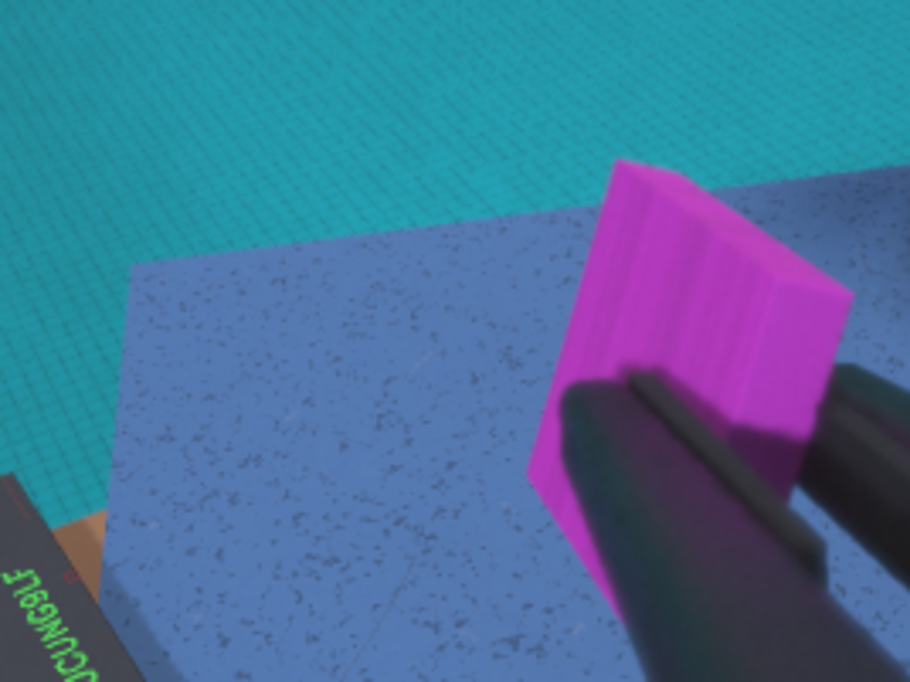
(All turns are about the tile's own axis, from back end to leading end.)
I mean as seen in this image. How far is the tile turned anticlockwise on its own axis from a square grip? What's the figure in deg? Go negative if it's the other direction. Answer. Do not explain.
-17

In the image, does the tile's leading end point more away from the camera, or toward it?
away

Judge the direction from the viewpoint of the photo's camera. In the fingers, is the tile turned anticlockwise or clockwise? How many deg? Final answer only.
clockwise, 17 degrees
